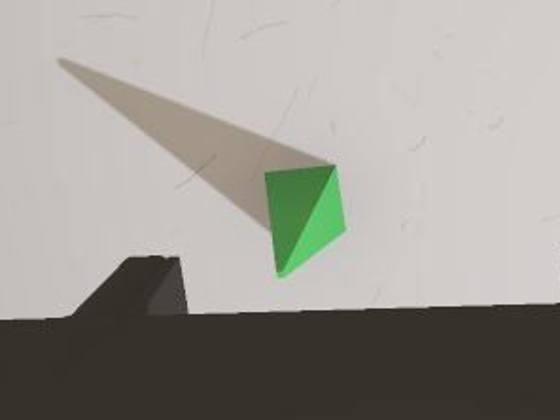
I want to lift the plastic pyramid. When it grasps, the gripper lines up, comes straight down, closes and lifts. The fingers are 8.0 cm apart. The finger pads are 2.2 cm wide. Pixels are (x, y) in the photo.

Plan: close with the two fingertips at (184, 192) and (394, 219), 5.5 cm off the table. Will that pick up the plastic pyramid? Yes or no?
No
